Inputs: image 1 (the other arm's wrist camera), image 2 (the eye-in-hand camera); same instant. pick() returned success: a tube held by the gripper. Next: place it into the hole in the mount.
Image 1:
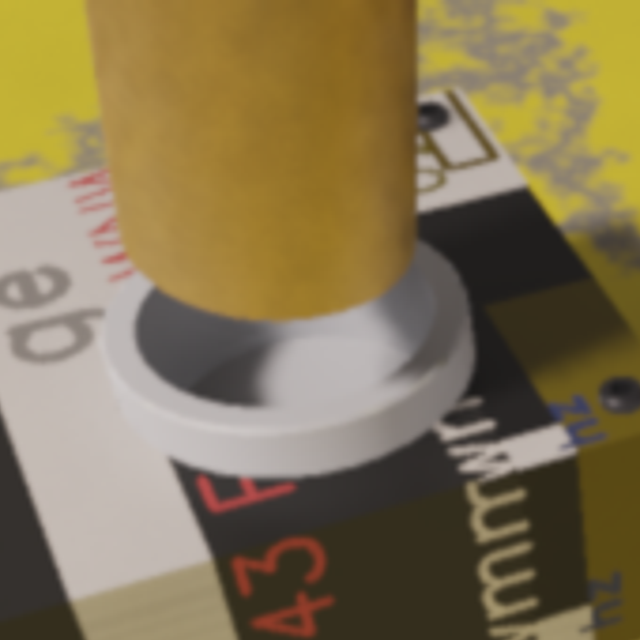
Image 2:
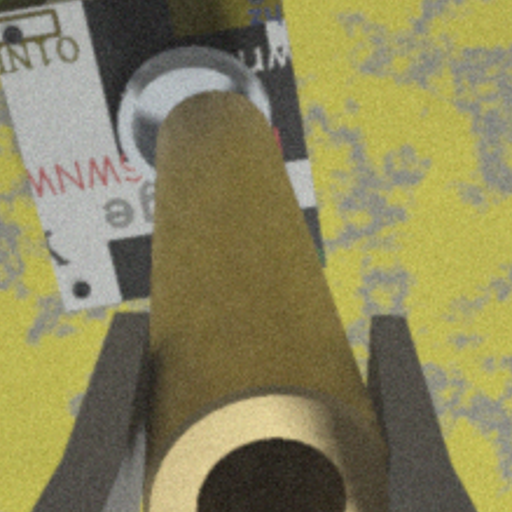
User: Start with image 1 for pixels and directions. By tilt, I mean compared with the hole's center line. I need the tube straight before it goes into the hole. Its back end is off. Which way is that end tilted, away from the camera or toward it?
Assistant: Toward the camera.
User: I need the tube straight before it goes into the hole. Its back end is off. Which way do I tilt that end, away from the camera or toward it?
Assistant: Away from the camera.
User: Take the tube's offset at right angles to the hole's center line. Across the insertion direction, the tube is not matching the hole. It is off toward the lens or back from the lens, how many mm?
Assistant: Toward the lens, 5.2 mm.
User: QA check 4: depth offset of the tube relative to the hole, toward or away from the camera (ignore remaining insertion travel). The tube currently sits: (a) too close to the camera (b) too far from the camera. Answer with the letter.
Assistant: a
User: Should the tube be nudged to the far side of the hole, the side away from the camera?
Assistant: Yes
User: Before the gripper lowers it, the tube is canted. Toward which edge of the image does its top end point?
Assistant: Right
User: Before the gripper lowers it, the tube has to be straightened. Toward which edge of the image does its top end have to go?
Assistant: Left
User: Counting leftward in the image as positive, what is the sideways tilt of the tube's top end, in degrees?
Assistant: -8°
